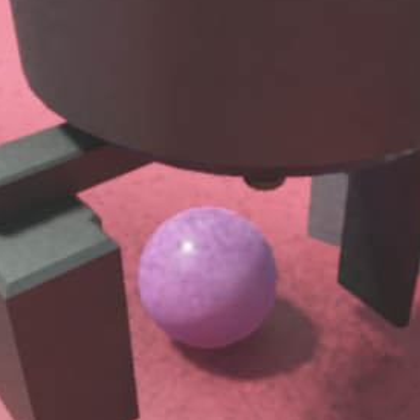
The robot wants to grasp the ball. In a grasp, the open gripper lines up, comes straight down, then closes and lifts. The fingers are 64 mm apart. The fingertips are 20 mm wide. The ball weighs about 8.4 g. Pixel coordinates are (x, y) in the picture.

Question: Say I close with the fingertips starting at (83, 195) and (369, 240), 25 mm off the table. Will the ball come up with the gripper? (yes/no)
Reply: no
